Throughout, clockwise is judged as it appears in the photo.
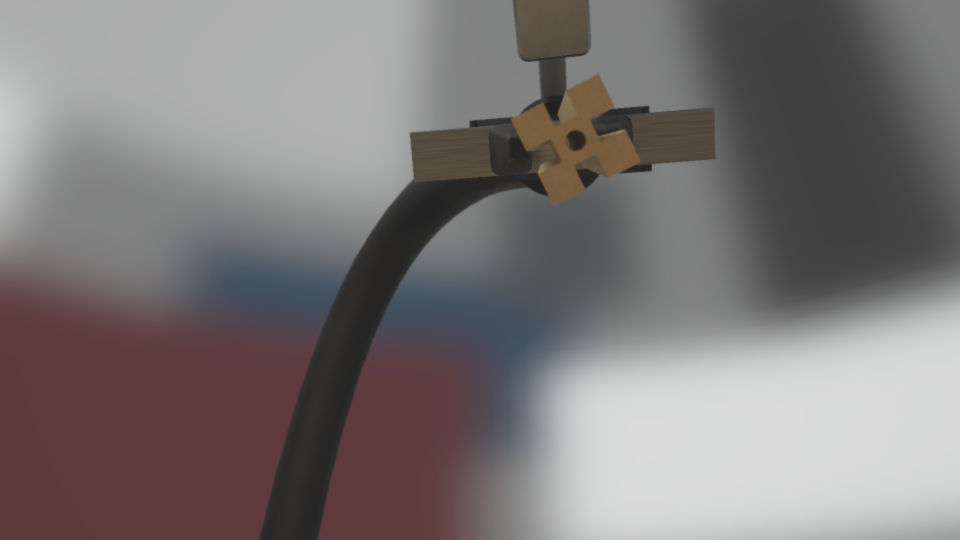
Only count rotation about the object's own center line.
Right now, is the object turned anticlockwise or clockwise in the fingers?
Anticlockwise
